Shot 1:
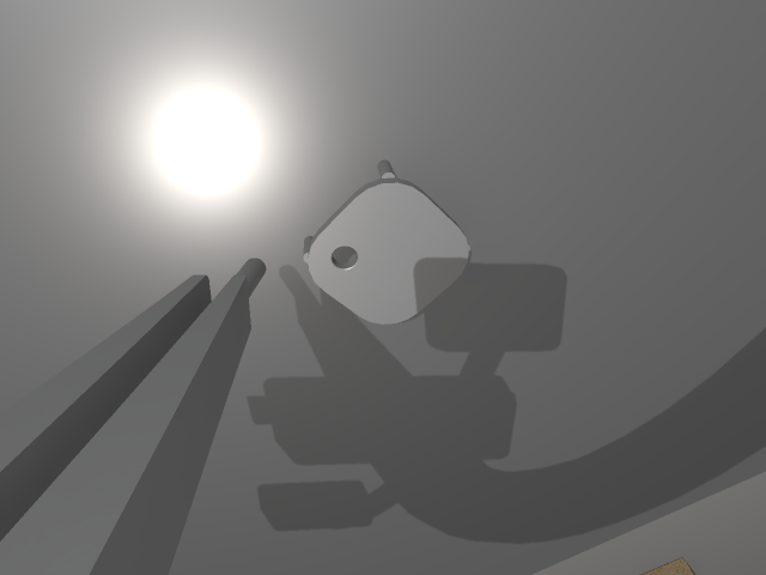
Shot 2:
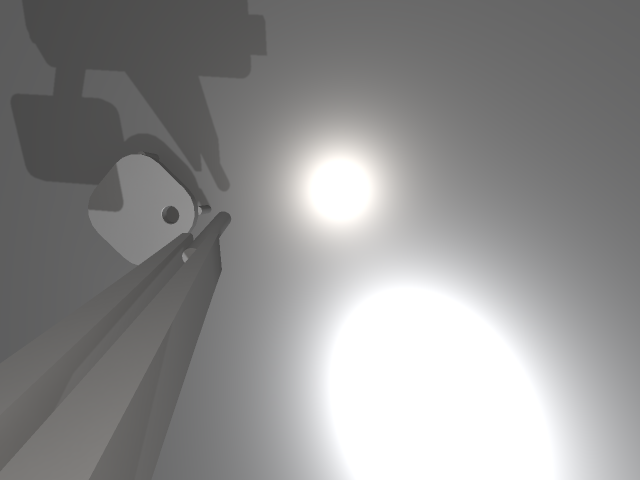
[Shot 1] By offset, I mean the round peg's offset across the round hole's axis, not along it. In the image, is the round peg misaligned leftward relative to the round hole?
Yes
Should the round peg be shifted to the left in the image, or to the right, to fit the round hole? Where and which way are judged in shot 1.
It should be shifted to the right.
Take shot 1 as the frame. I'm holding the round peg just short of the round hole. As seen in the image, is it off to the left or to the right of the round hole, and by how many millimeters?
To the left, 32.4 mm
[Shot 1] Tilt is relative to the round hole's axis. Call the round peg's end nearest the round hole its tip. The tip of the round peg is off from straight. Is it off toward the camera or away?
away
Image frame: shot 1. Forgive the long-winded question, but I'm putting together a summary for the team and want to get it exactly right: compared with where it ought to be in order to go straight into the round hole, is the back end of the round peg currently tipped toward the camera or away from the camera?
Toward
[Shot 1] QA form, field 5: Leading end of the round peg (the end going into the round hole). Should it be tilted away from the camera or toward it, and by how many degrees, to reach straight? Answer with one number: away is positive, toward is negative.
-11°
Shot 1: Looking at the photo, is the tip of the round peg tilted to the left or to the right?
To the right.
